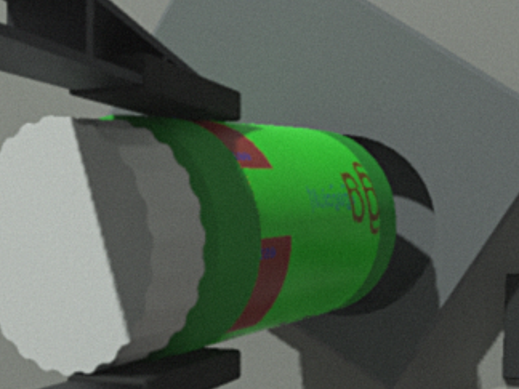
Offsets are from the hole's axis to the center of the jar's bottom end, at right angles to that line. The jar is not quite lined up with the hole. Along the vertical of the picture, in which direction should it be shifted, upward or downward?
Downward

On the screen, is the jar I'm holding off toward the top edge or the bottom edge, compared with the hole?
top

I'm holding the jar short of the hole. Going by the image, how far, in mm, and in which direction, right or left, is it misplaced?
5.0 mm, left

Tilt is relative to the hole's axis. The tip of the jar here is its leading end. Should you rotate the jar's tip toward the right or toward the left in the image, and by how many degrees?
Toward the left, 20°
